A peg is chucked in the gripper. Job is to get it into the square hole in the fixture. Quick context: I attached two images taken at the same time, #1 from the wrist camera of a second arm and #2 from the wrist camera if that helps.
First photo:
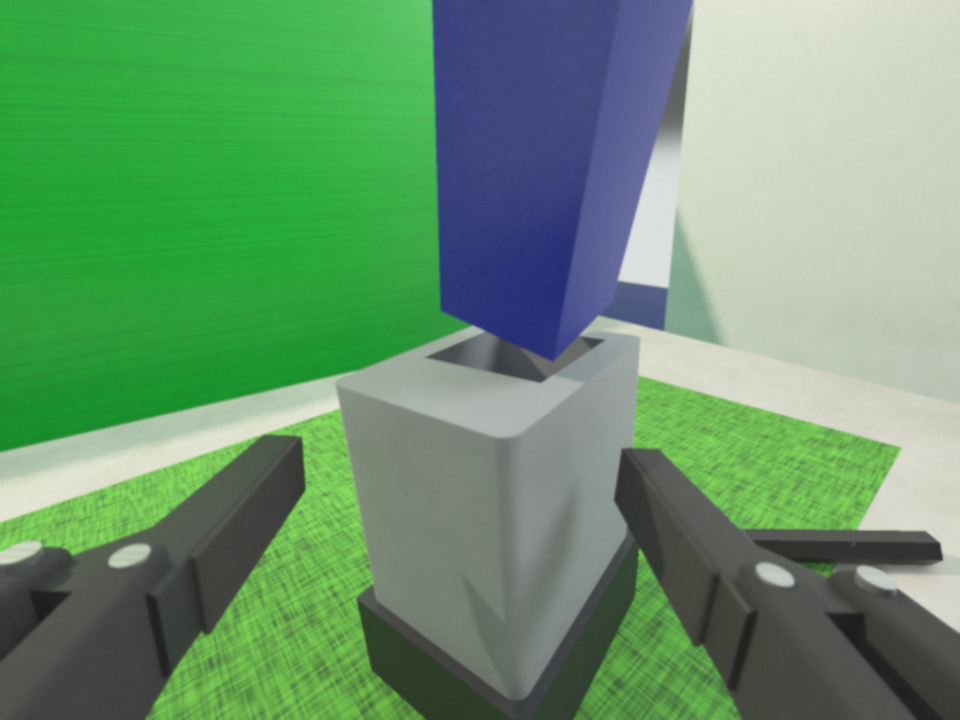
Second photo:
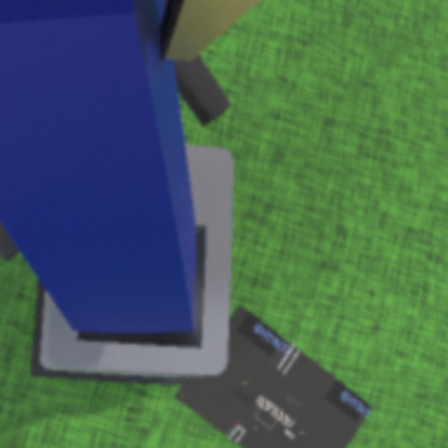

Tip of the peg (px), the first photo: (528, 306)
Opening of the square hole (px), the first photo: (516, 348)
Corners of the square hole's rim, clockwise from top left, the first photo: (423, 357), (500, 325), (606, 339), (541, 383)
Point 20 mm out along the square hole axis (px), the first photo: (514, 282)
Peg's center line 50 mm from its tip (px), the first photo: (553, 107)
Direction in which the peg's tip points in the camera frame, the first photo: [-0.03, 0.76, 0.65]
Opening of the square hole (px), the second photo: (143, 282)
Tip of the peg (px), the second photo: (135, 274)
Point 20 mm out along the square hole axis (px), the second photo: (154, 273)
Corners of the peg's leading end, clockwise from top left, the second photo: (81, 222), (195, 219), (194, 331), (73, 331)
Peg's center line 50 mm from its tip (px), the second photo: (111, 202)
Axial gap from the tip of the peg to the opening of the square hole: 14 mm
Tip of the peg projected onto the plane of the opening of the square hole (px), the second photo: (129, 280)
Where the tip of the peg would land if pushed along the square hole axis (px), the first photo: (529, 350)
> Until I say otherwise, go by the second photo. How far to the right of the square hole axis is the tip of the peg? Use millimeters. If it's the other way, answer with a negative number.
-5
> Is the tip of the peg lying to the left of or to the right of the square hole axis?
Left
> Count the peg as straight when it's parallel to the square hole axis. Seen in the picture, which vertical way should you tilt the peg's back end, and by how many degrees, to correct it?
Down, 13°
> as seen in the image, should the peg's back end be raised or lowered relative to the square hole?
it should be lowered.
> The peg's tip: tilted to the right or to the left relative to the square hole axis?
Right
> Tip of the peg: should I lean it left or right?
Left.
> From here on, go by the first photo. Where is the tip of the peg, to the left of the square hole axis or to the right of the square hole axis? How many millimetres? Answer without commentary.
Right, 4 mm
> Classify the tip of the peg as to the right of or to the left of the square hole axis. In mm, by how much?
Right, 4 mm
